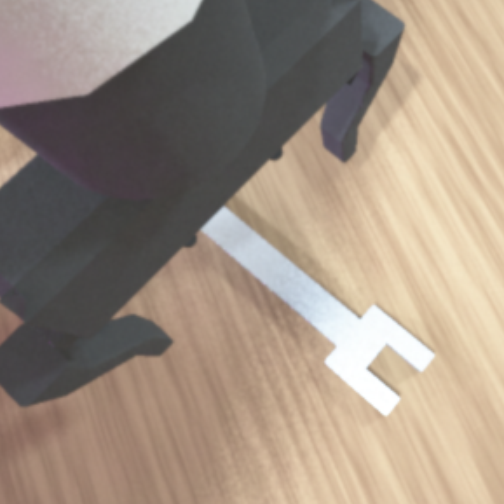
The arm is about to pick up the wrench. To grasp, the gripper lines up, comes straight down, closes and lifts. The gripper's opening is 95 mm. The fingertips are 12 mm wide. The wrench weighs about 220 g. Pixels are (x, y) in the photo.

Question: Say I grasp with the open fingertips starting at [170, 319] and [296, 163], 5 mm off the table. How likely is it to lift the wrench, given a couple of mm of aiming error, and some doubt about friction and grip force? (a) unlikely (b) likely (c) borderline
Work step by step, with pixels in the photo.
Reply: Way in: clear.
The fingers overlap it by 4 mm from their tips.
Width at the pads: 15 mm
Once gripped, the pads press on it head-on.
Weight: about 220 g
Center of mass: [272, 269], 23 mm horizontally from the middle of where it's gripped
The pads can hold that.
Answer: b
